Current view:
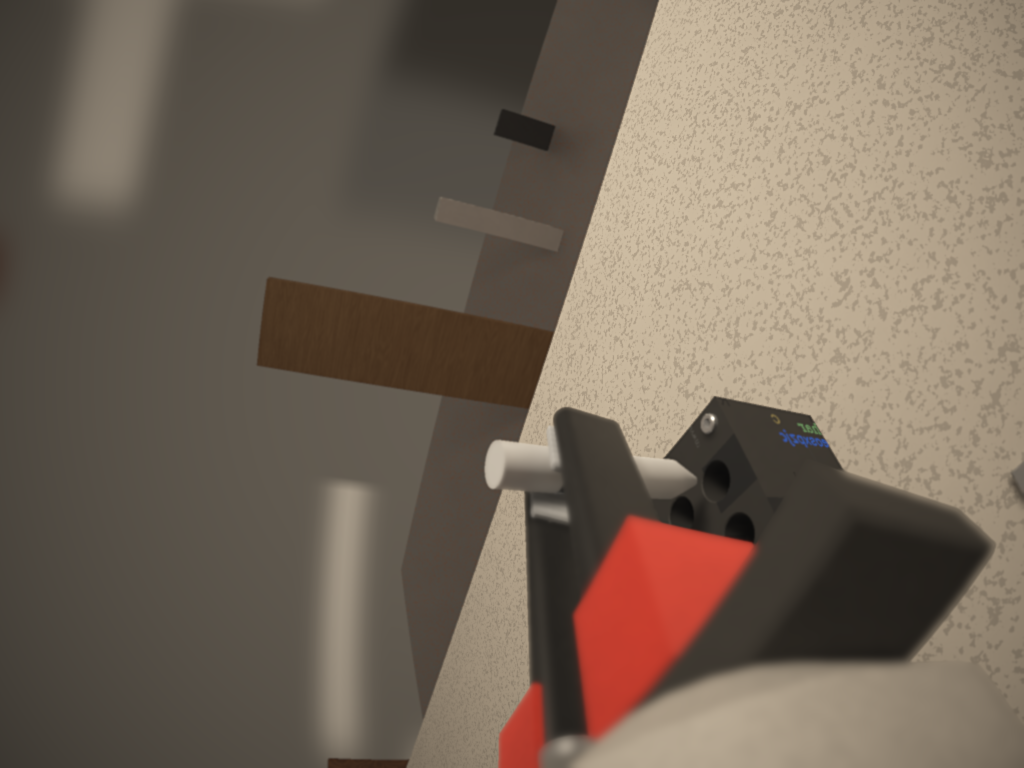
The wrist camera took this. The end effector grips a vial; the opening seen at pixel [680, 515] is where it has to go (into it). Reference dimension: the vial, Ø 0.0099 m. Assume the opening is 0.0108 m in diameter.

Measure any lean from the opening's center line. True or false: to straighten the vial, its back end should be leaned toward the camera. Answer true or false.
false

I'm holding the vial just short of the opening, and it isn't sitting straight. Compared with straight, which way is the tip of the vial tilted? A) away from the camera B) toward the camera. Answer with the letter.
A

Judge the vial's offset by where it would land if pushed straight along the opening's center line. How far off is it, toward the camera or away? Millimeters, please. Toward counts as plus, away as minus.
+11 mm

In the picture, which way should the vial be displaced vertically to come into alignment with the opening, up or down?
Down
